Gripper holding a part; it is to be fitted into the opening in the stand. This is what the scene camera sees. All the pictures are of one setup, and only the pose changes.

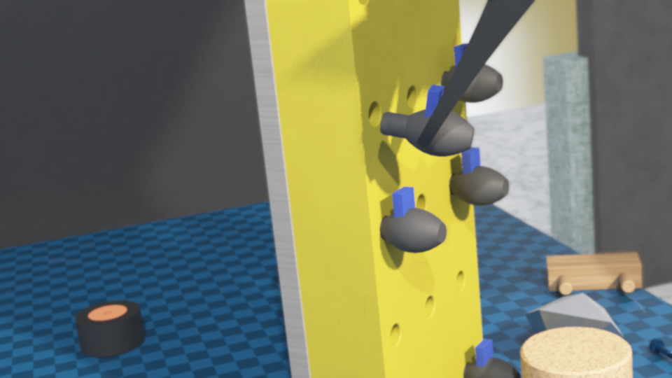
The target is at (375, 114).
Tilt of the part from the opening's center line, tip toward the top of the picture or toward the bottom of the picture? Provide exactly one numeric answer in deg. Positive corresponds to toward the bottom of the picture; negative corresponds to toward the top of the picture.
-8

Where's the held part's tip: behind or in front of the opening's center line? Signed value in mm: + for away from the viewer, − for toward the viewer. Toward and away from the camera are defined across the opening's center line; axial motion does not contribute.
-9.8

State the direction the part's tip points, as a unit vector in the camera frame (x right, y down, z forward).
[-0.96, -0.18, 0.21]

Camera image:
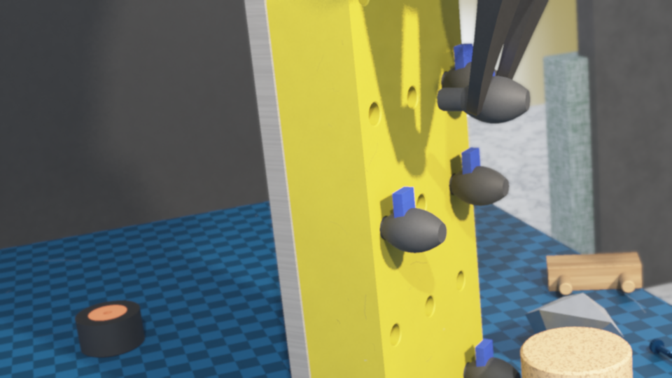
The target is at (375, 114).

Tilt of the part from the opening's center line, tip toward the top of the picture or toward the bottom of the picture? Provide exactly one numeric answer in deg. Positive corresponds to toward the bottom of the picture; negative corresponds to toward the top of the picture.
0

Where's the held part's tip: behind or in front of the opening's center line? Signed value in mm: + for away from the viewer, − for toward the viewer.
+7.7

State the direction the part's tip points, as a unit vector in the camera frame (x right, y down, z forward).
[-0.91, -0.05, 0.41]

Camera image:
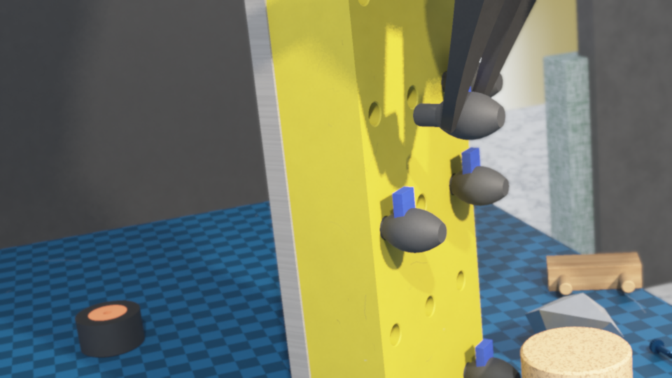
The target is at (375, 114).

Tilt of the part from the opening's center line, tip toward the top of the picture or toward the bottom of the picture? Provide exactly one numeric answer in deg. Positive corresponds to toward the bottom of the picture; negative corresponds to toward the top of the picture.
0

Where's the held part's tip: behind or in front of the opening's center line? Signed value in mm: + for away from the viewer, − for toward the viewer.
0.0

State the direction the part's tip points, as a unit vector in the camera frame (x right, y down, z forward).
[-0.85, -0.06, 0.53]

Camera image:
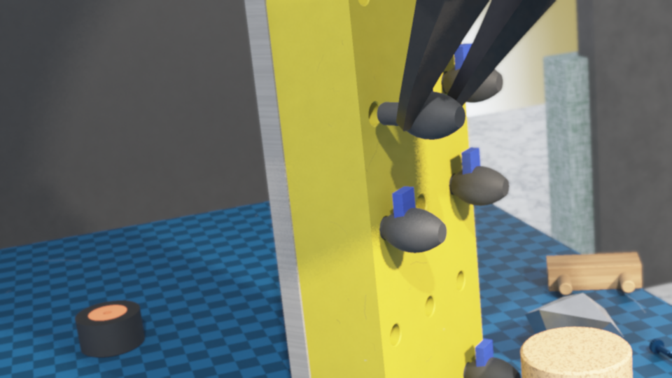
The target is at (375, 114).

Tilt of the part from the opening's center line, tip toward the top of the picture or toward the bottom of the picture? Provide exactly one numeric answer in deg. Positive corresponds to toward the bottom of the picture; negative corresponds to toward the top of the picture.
-1

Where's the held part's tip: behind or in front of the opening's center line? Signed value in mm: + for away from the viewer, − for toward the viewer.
-4.8

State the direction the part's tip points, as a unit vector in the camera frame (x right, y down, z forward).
[-0.80, -0.08, 0.60]

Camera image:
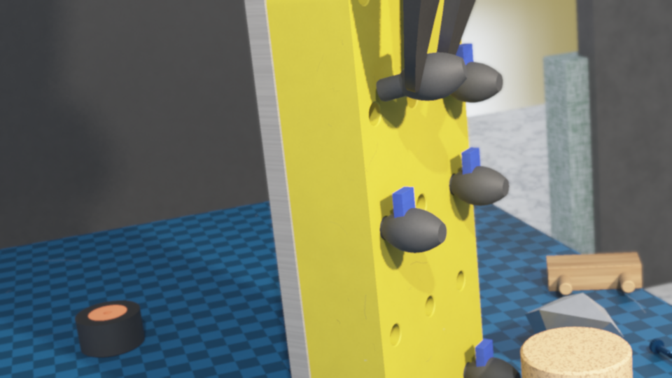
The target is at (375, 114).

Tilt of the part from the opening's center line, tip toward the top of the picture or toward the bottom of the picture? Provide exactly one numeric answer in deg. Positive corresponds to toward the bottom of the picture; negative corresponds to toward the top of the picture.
+15

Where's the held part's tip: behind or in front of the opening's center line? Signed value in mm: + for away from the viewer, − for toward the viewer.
-1.6

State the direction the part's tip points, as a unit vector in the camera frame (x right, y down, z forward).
[-0.92, 0.23, 0.32]

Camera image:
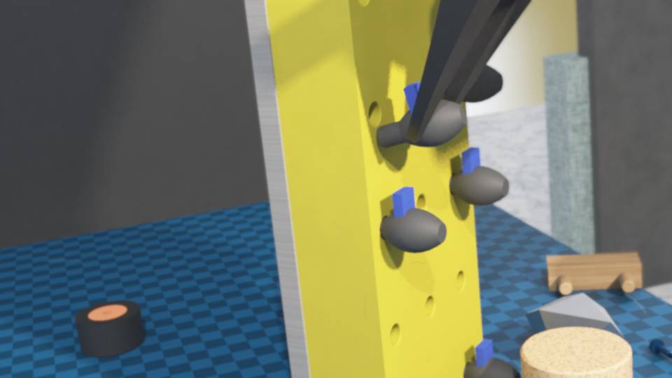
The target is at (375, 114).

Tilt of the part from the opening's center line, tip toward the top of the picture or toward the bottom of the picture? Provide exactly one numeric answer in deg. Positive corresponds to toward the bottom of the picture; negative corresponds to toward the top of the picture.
+17

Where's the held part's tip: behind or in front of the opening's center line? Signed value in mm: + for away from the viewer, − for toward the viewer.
+2.1

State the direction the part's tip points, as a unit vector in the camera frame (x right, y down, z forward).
[-0.90, 0.24, 0.35]

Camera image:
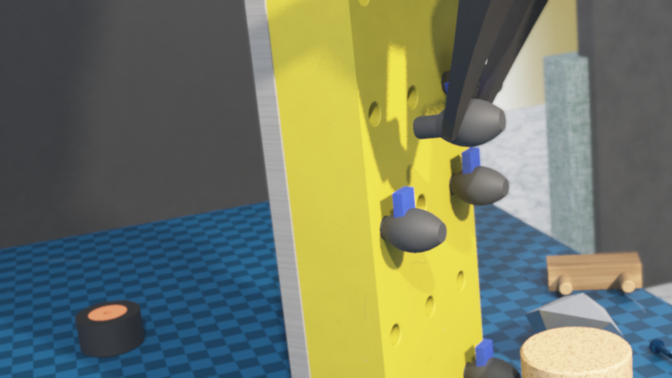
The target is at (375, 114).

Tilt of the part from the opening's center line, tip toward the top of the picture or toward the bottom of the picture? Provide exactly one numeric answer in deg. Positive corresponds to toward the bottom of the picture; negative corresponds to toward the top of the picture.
+7

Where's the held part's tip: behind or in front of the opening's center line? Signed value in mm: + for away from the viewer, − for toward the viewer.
+0.4

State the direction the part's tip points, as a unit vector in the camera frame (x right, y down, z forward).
[-0.88, 0.06, 0.47]

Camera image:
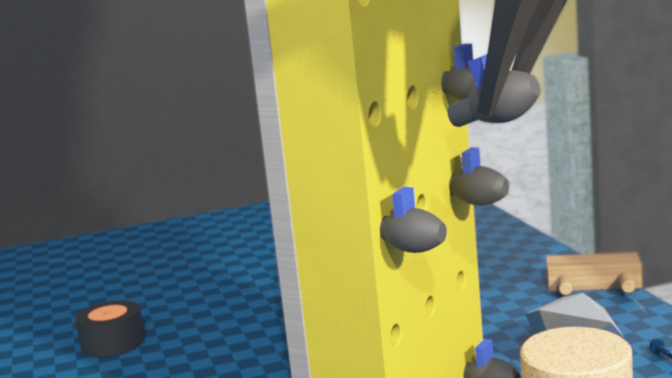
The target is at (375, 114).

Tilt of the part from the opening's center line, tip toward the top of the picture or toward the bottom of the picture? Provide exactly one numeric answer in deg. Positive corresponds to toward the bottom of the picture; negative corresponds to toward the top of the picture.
+20

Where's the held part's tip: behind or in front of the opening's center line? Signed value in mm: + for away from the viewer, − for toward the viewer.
-5.2

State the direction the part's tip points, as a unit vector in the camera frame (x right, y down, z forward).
[-0.77, 0.28, 0.58]
